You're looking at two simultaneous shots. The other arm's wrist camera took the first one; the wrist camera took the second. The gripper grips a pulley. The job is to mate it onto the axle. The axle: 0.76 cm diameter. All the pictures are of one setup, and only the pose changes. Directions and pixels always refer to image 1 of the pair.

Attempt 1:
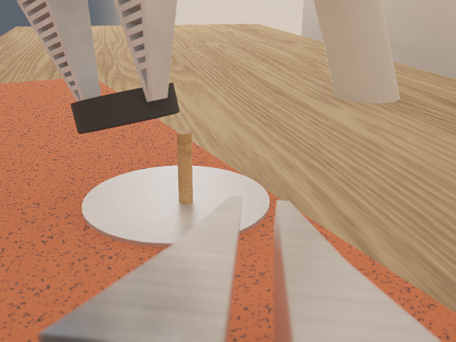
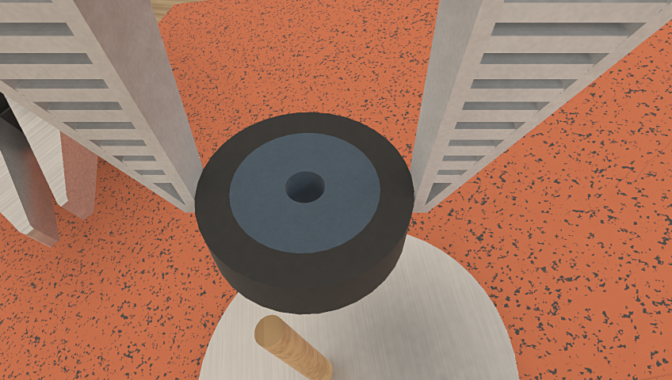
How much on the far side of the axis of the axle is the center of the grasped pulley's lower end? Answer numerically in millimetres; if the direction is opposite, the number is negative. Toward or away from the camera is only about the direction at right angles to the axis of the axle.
-6.4
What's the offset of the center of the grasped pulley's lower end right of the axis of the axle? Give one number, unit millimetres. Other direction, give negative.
-25.8
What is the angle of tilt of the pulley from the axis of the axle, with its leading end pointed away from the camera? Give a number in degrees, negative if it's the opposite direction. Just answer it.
-14
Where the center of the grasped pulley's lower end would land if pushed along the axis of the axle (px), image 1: x=130, y=137

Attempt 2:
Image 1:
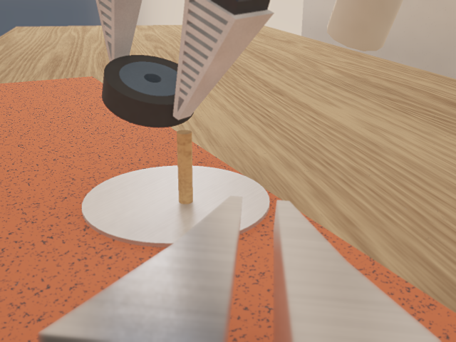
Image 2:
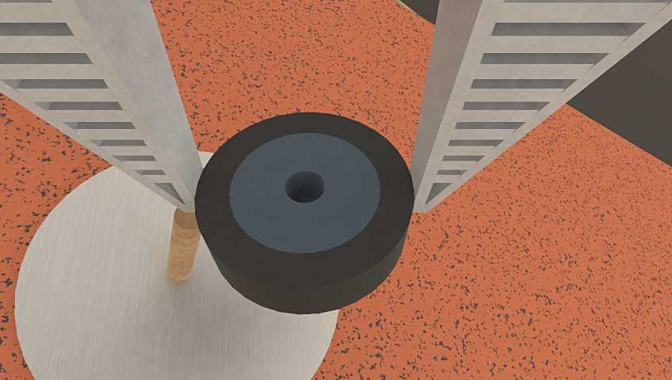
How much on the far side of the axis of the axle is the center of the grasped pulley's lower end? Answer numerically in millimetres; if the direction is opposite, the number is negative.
21.8
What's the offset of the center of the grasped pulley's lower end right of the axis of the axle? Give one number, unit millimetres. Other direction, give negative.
-17.3
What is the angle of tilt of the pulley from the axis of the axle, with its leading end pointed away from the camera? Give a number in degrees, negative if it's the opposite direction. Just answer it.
19
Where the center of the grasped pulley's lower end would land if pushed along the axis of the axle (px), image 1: x=149, y=121

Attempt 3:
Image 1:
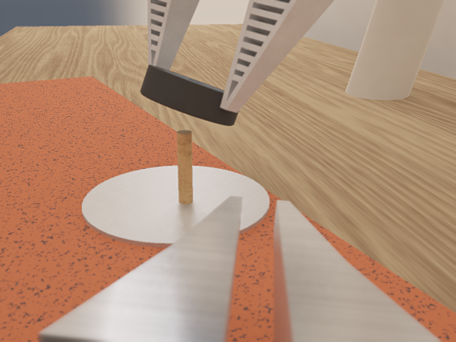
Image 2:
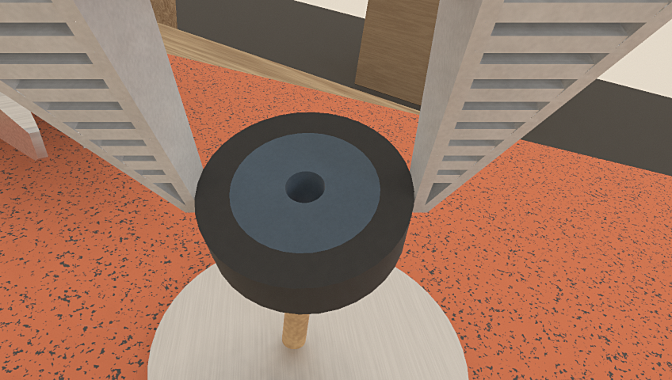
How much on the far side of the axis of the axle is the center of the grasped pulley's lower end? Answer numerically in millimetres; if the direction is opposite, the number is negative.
1.4
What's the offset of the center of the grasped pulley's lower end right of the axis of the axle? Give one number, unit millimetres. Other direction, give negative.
1.7
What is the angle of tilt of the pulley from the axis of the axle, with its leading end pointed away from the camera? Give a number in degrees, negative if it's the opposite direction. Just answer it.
-8
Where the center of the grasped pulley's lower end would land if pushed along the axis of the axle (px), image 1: x=187, y=131
